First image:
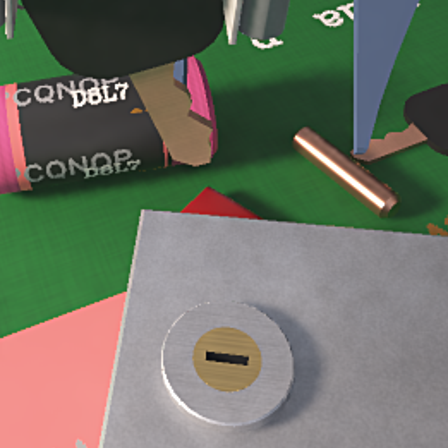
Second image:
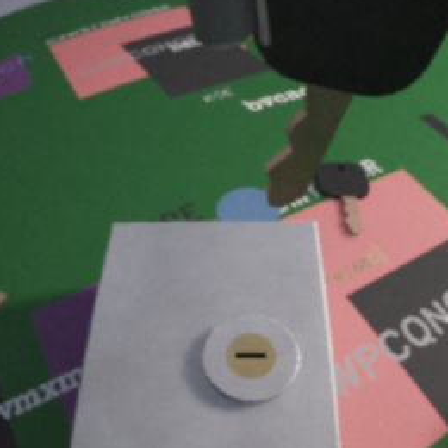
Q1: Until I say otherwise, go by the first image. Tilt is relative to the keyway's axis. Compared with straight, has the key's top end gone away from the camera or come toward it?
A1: Toward
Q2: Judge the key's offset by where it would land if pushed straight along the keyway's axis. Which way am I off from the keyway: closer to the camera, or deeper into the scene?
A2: Deeper into the scene.
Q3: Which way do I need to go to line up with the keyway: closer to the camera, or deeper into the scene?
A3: Closer to the camera.
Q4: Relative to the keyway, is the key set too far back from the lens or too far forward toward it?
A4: Too far back from the lens, 1.1 mm.
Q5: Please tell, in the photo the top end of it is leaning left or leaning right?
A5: left
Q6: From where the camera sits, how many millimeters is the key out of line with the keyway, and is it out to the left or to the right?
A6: 3.4 mm, to the left
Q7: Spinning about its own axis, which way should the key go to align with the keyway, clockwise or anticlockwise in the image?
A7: It should go clockwise.
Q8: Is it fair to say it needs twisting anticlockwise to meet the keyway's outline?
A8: No
